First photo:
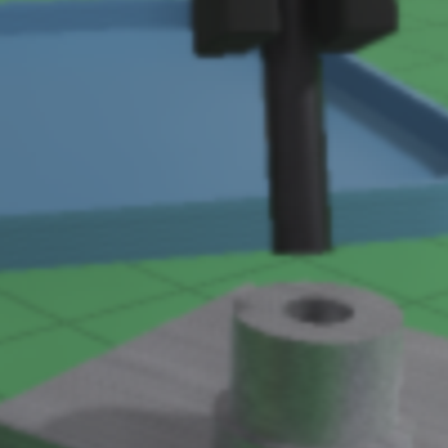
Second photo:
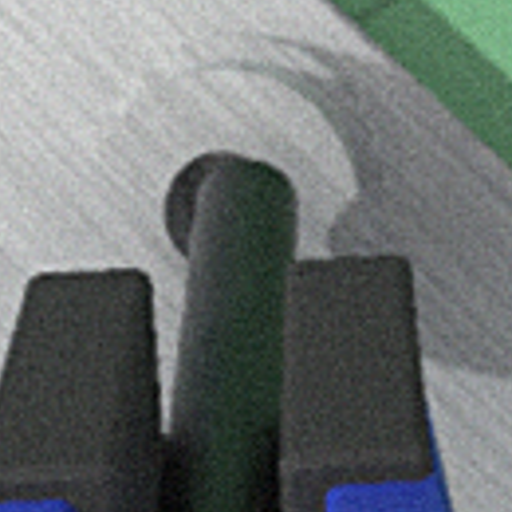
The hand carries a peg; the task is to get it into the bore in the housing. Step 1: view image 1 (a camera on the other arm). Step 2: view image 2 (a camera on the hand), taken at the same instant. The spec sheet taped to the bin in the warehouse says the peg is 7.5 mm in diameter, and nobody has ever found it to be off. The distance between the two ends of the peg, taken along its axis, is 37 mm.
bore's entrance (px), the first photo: (317, 310)
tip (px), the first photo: (302, 254)
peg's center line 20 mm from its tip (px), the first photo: (293, 94)
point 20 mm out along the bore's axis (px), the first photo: (325, 158)
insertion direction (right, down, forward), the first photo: [-0.01, 0.97, 0.24]
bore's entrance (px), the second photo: (221, 211)
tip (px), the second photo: (247, 205)
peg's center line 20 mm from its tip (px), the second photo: (235, 375)
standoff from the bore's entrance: 8 mm
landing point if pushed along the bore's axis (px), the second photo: (254, 190)
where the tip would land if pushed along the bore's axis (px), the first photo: (299, 315)

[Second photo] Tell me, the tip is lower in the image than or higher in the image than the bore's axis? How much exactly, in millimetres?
2 mm higher

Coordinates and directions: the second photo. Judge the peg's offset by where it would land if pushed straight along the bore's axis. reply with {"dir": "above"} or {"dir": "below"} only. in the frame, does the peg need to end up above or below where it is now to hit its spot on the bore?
{"dir": "below"}

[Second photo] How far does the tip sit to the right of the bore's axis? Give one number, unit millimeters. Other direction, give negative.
3

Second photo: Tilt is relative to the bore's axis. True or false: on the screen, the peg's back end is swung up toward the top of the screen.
False

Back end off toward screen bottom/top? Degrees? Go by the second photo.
Toward screen bottom, 22°

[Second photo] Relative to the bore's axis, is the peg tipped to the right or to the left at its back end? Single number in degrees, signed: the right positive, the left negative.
2

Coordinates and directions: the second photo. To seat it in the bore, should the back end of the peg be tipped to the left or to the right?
left

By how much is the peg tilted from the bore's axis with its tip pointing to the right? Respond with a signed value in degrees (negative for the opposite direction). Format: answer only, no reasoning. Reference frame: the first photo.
6

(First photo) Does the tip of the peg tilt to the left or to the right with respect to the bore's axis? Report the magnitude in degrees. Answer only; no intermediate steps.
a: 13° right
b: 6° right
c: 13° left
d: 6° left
b
